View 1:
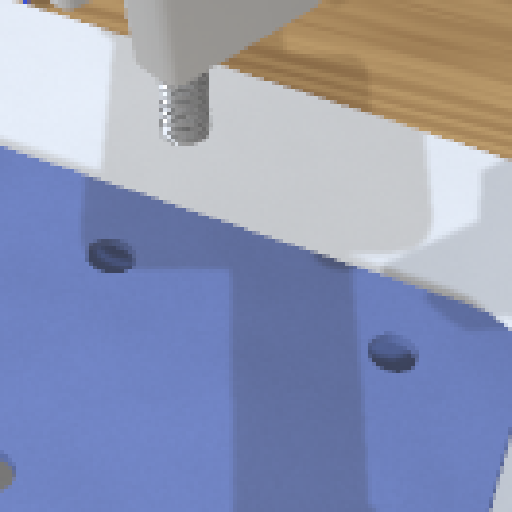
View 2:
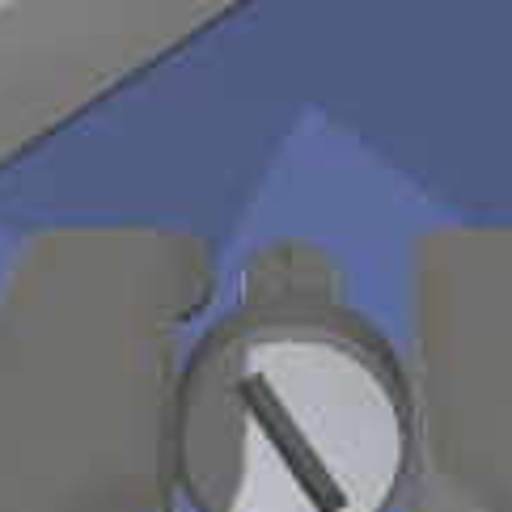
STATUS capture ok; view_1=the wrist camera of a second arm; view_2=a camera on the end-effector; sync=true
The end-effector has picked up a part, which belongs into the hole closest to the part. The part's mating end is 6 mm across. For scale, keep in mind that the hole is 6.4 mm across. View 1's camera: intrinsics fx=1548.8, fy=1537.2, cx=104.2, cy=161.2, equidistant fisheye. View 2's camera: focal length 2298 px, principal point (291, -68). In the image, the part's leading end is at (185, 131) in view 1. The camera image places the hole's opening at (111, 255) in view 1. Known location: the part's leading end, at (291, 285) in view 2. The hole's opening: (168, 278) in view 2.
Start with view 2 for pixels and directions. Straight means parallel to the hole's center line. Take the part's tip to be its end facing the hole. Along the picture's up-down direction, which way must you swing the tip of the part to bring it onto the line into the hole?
Downward

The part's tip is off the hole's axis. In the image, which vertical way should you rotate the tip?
Down

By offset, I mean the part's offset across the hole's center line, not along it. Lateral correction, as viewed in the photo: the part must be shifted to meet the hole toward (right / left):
Left

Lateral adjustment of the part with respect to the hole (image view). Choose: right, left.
Left

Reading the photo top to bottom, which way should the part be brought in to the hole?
Toward the bottom

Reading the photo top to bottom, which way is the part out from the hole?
Toward the top

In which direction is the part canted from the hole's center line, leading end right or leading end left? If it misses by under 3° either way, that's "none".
Right
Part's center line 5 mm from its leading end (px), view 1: (184, 97)
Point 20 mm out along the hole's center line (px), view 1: (127, 139)
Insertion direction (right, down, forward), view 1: [-0.09, 0.73, 0.67]
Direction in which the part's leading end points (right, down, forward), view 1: [0.05, 0.79, 0.61]
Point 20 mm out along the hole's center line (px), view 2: (200, 350)
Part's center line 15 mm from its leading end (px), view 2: (291, 368)
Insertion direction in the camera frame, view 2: [-0.15, -0.07, 0.99]
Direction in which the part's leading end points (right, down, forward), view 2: [0.00, -0.14, 0.99]
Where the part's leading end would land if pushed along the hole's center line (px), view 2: (240, 211)
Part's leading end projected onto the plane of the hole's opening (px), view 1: (162, 267)
